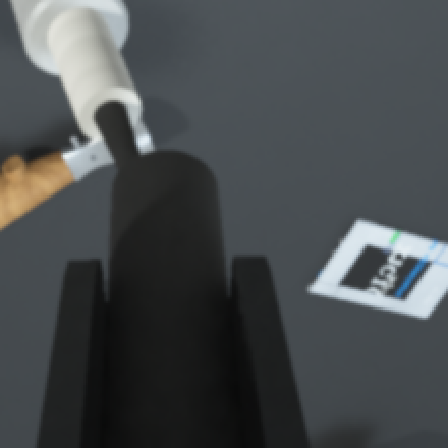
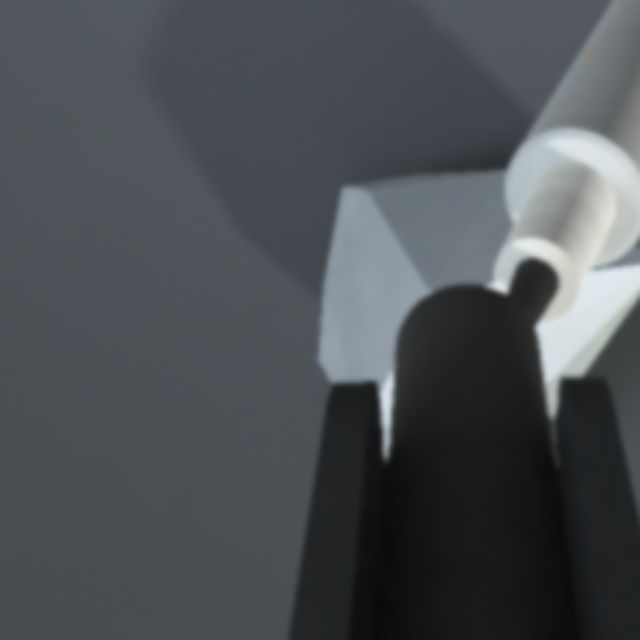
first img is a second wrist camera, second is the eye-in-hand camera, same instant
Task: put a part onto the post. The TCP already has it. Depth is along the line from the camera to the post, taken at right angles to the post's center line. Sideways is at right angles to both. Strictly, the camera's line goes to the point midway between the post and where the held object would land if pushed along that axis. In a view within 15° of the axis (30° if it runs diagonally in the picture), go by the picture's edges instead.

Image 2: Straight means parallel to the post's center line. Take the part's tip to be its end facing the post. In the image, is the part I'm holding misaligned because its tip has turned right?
No
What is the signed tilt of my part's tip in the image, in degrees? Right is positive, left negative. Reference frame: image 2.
-15°
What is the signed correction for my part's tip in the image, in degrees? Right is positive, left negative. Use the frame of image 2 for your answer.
15°
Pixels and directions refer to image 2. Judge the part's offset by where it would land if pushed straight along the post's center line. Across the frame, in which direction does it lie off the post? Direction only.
left
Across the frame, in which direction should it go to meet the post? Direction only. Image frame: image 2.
right
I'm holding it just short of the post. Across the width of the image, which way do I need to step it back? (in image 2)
To the right.
